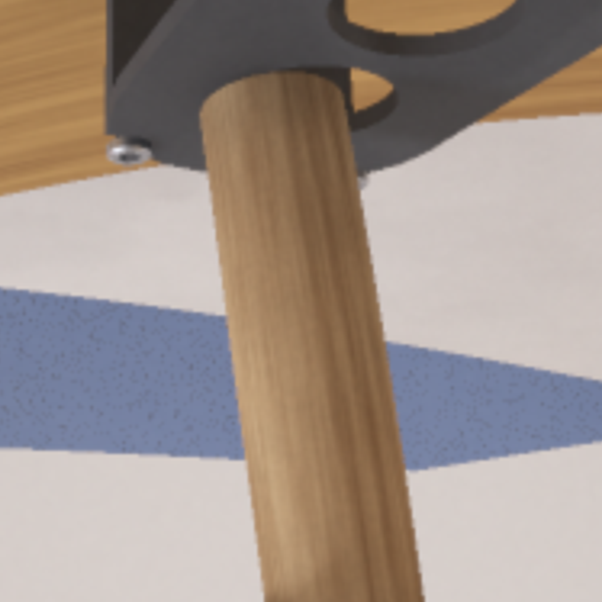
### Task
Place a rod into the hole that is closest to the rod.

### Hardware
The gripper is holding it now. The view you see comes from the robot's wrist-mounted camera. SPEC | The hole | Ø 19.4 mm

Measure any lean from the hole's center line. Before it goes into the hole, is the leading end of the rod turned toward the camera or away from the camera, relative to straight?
away
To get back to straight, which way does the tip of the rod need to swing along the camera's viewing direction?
Toward the camera
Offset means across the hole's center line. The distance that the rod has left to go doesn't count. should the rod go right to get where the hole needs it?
yes
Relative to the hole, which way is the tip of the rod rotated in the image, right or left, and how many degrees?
Left, 5.5 degrees
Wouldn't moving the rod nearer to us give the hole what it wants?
No
